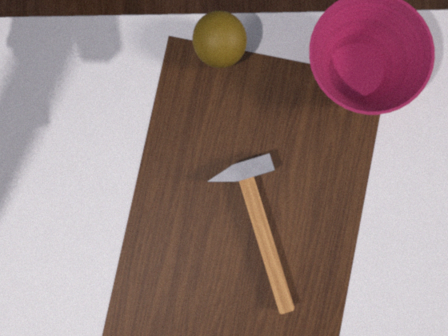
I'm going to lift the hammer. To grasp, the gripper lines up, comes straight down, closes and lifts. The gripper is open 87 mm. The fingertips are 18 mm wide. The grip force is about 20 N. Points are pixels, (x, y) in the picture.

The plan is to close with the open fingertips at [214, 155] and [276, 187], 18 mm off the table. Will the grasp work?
Yes
